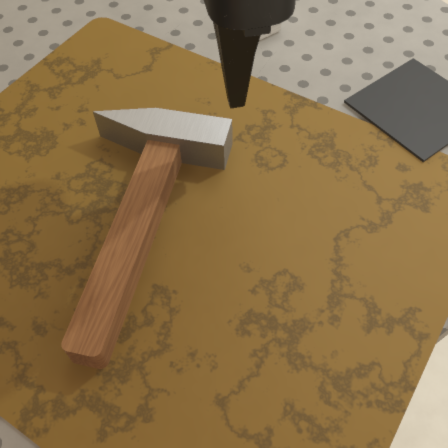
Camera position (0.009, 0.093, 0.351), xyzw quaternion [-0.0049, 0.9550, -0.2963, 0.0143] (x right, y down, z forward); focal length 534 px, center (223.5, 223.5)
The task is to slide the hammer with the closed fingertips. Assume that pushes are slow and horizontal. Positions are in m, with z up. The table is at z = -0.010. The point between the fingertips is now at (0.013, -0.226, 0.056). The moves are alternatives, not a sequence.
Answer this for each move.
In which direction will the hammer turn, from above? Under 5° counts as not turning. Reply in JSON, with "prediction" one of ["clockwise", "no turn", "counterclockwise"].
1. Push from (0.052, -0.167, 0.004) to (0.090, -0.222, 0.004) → {"prediction": "clockwise"}
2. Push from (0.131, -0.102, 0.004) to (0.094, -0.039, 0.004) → {"prediction": "counterclockwise"}
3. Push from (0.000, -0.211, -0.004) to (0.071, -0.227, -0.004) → {"prediction": "no turn"}
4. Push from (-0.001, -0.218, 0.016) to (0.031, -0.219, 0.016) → {"prediction": "no turn"}
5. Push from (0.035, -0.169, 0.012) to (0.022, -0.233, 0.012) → {"prediction": "counterclockwise"}
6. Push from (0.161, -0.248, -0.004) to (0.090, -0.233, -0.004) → {"prediction": "clockwise"}
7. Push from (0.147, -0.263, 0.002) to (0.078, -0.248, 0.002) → {"prediction": "counterclockwise"}
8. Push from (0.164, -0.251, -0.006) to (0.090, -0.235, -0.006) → {"prediction": "clockwise"}
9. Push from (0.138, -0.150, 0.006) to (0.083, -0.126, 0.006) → {"prediction": "counterclockwise"}
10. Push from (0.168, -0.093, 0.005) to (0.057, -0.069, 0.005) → {"prediction": "counterclockwise"}
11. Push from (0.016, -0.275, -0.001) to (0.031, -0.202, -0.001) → {"prediction": "clockwise"}
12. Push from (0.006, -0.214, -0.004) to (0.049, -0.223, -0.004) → {"prediction": "no turn"}
